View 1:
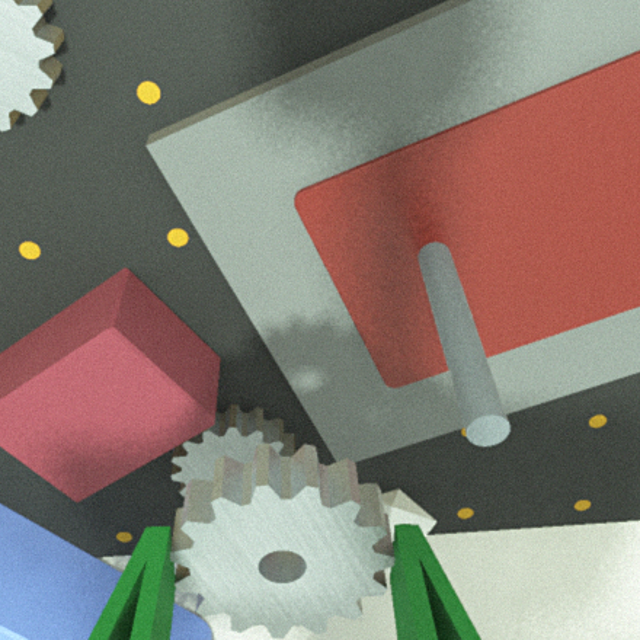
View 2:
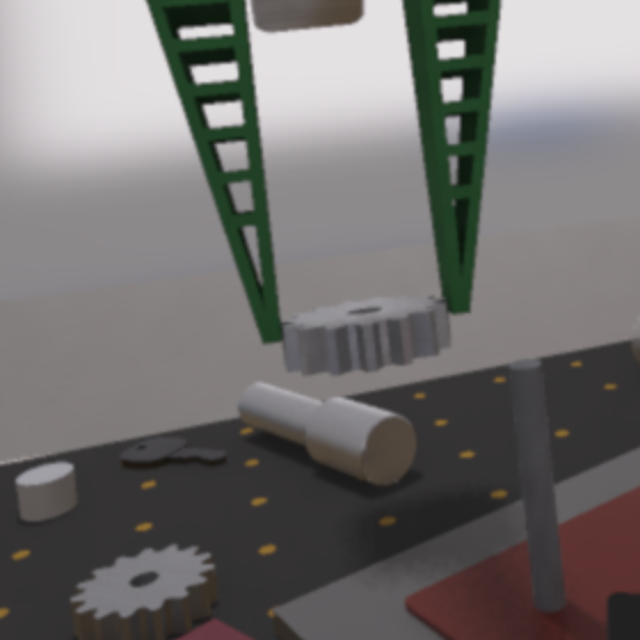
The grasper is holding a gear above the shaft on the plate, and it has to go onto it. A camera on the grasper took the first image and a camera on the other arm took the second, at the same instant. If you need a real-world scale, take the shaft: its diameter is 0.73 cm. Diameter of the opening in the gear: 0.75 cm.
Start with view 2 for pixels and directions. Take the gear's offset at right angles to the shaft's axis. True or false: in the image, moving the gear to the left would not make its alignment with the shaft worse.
False
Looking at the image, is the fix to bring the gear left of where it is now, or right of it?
The fix is to bring it right.
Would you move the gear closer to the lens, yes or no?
No
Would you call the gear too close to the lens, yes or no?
Yes
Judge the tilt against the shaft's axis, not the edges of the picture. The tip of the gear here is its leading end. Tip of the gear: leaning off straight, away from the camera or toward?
Toward
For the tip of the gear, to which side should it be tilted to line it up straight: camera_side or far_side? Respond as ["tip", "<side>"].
["tip", "far_side"]
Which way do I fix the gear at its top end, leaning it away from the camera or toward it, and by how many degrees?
Toward the camera, 4°
